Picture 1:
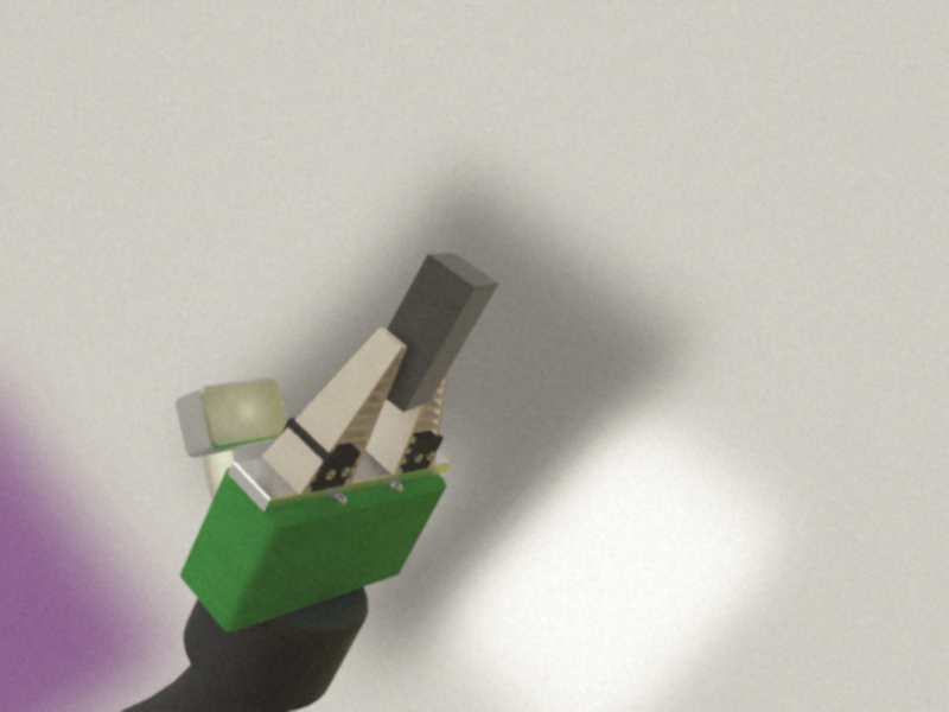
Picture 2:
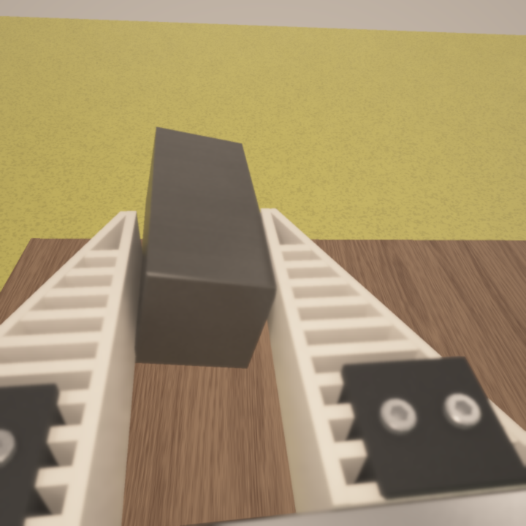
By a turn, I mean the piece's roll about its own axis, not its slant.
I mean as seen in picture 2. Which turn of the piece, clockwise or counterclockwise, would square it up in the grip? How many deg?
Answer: 12.3° counterclockwise
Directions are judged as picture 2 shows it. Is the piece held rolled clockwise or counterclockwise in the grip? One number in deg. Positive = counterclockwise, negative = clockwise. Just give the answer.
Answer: -12.3
